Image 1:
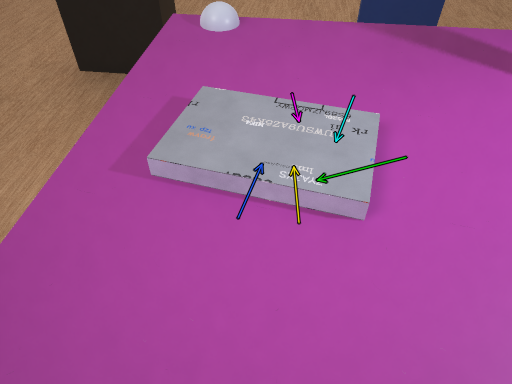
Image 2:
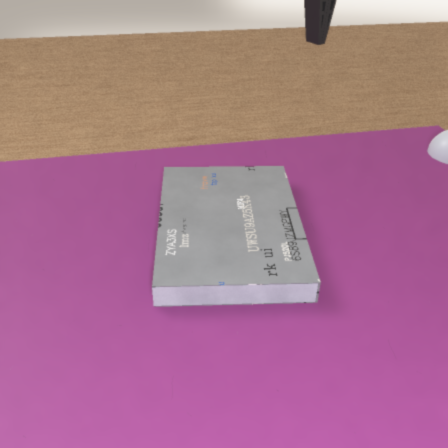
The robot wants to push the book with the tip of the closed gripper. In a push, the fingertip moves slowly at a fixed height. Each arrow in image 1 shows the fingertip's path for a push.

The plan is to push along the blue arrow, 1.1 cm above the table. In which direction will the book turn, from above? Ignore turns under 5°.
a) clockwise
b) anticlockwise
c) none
c

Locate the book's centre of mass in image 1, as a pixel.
[271, 142]
